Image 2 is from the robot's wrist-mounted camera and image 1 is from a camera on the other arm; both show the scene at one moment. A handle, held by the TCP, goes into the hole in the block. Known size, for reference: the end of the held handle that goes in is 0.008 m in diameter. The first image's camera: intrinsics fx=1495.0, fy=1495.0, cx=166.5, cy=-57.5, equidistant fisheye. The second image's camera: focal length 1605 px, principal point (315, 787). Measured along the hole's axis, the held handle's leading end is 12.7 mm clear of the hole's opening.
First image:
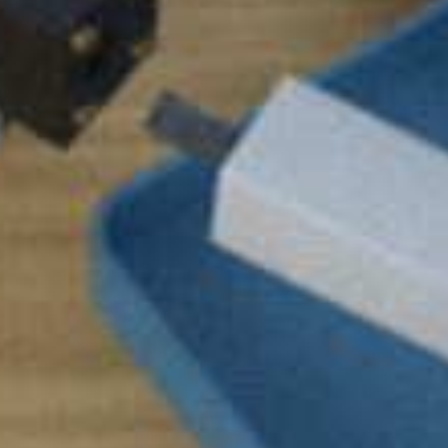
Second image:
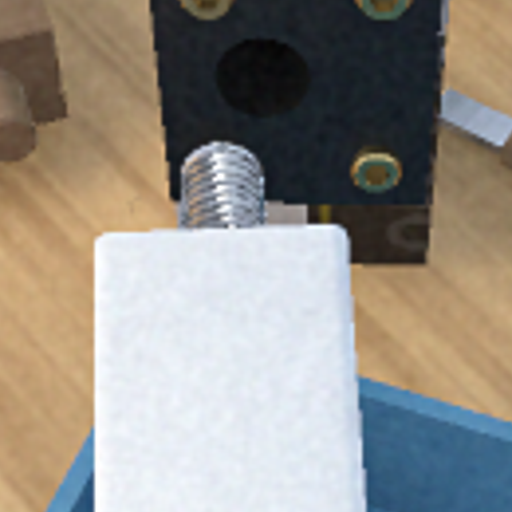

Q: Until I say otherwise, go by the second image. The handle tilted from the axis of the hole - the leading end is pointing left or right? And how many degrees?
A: Left, 4°
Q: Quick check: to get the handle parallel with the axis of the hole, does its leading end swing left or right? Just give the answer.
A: Right
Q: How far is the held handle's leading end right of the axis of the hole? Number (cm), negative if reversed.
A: -0.36
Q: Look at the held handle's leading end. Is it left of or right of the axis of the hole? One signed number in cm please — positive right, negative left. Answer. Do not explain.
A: -0.36
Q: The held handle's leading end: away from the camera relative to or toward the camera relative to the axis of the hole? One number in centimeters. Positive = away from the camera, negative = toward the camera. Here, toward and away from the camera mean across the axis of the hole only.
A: 0.03
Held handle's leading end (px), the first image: (152, 108)
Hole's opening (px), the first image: (100, 56)
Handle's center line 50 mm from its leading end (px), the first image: (436, 251)
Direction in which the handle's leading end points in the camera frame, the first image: [-0.86, -0.41, 0.31]
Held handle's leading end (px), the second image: (221, 173)
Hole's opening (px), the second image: (262, 78)
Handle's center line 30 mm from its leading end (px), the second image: (230, 427)
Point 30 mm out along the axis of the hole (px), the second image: (254, 315)
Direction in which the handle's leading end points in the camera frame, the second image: [-0.05, -0.90, 0.43]
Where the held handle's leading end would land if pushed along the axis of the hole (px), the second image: (226, 78)
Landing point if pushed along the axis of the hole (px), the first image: (87, 70)
